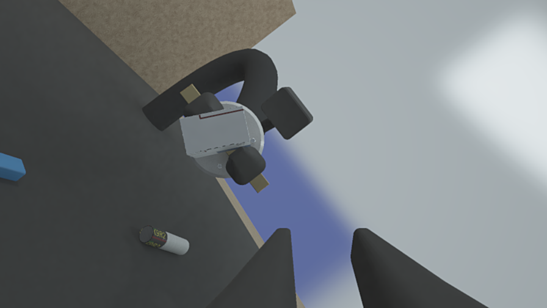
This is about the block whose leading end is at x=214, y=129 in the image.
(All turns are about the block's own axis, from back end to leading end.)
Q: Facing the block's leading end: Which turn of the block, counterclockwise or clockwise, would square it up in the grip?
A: Counterclockwise
